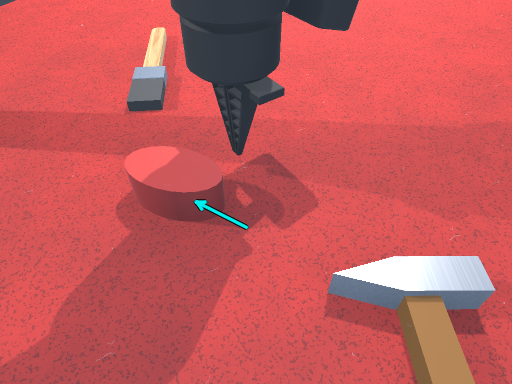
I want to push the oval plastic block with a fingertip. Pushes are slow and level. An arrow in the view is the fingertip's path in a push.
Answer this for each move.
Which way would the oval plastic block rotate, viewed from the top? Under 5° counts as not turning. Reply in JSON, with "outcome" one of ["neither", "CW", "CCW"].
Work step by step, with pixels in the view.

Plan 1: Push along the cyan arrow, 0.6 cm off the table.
Center of mass: (176, 183)
Path: (246, 227) to (196, 201)
The line of the push goes through the center of mass.
That leaves almost no lever to turn it.
Answer: {"outcome": "neither"}
